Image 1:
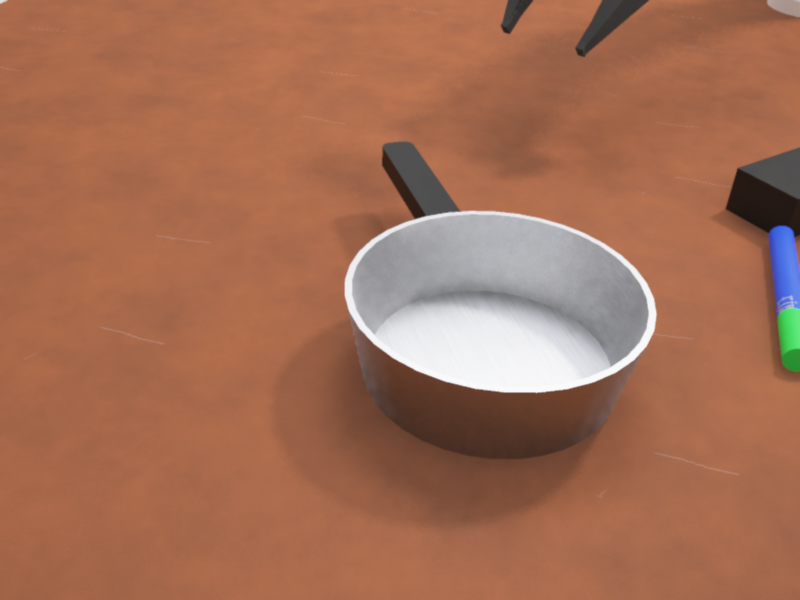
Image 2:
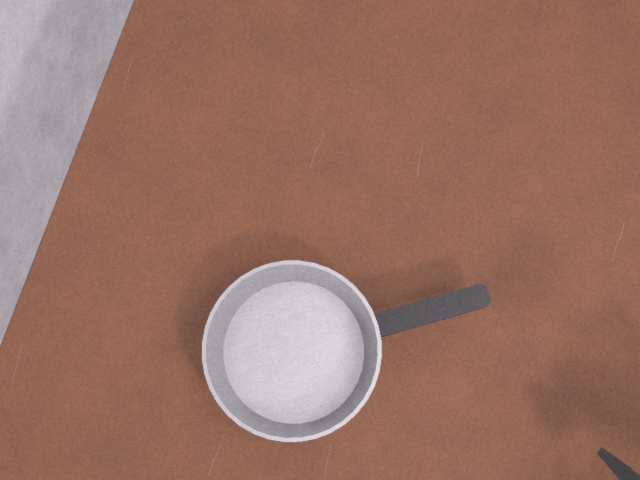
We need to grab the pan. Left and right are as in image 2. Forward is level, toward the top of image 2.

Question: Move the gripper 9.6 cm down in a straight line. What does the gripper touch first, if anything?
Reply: The table
